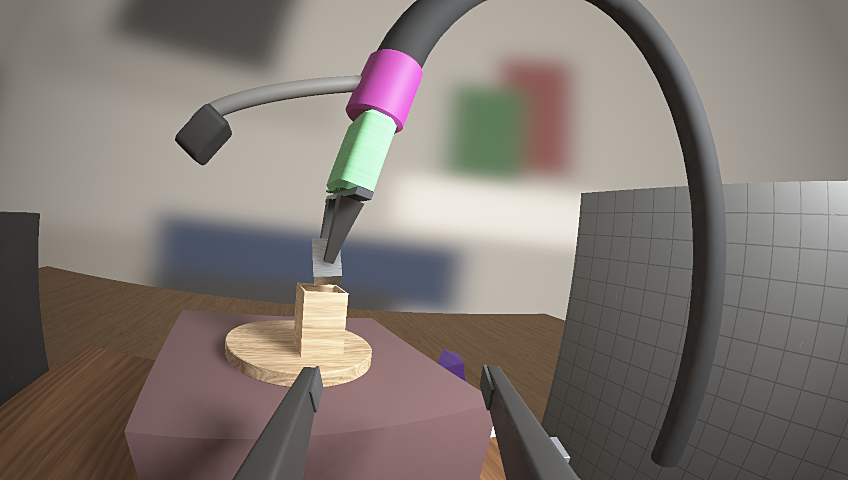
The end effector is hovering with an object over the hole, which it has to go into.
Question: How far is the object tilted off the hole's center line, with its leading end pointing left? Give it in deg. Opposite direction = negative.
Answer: -9
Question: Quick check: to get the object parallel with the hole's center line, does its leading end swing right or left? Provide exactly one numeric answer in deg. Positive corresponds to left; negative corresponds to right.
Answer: 9
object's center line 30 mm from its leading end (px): [325, 243]
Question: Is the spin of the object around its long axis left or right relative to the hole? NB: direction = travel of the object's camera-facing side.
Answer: left
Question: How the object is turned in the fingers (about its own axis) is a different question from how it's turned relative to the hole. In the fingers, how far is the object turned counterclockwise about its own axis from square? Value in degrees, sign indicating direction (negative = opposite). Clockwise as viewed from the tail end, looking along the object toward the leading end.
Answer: -10
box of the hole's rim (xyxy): [301, 283, 342, 292]
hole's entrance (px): [321, 287]
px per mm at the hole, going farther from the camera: 0.2
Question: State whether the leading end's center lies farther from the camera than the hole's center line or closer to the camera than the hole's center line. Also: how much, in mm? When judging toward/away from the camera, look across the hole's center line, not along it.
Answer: Unclear from this view: probably between 23.0 mm closer and 5.0 mm closer. I'd look again from closer, or from another side.
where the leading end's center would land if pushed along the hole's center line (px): [326, 290]
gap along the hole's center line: 7.3 mm
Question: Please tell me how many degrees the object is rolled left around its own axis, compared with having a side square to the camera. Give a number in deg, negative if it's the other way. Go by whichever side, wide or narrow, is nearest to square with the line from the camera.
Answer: -2
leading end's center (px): [327, 280]
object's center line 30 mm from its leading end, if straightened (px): [331, 240]
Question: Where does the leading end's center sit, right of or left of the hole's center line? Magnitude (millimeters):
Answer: right, 4.2 mm
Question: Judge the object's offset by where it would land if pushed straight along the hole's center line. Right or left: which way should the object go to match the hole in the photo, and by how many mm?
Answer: Left, 4.2 mm
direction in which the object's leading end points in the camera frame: [0.16, 0.91, -0.37]
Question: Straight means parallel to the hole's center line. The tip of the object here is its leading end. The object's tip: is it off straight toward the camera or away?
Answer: Toward, by 26°.
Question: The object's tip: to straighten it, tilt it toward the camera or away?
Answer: Away, by 26°.
